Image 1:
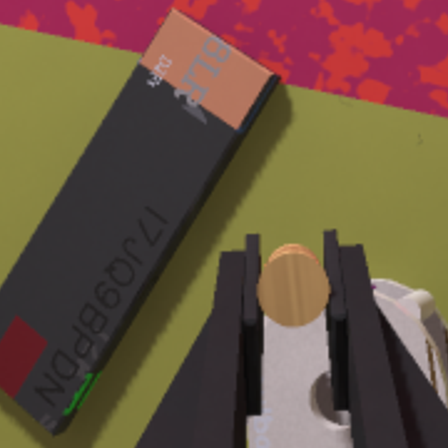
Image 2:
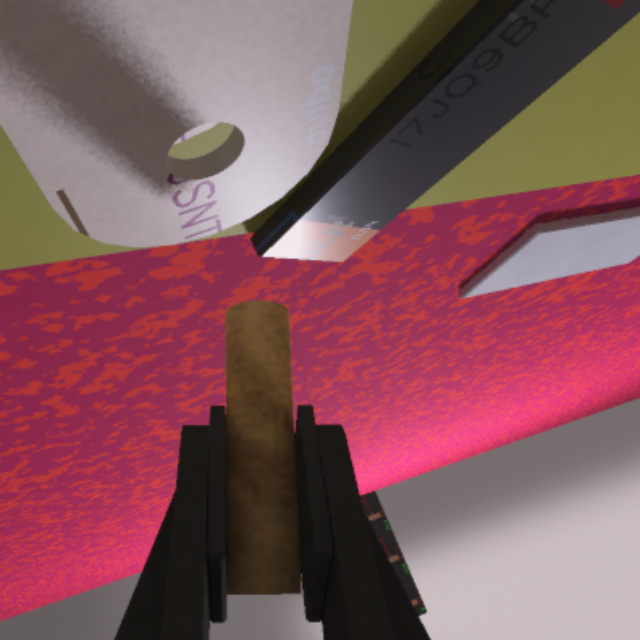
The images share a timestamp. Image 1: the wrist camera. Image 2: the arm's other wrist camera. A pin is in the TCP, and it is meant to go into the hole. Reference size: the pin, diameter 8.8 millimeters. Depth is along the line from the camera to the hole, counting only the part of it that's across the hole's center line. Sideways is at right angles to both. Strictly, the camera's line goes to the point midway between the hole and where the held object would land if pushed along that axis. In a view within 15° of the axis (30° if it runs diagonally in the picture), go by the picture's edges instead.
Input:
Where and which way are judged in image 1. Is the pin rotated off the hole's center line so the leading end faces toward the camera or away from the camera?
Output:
away
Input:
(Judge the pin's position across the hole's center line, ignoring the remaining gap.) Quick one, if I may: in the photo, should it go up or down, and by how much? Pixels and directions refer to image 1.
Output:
Down, 20.6 mm
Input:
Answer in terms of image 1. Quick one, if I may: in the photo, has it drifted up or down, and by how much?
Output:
Up, 20.6 mm
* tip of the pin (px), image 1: [292, 272]
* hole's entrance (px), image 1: [336, 399]
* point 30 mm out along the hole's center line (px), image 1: [273, 444]
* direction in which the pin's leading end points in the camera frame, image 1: [-0.04, 0.21, 0.98]
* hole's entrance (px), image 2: [205, 152]
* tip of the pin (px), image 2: [257, 313]
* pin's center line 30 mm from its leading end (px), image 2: [262, 541]
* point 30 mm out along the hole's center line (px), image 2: [305, 393]
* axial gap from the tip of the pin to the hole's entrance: 0.0120 m
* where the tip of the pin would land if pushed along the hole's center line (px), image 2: [228, 242]
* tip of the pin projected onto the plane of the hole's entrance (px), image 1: [315, 267]
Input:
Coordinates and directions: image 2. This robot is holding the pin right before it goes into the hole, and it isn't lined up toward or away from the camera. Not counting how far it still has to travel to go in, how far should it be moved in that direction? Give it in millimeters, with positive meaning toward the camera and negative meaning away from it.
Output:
+21.3 mm
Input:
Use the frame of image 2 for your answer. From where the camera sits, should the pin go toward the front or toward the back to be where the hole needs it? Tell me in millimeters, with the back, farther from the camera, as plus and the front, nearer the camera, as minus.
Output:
-21.3 mm
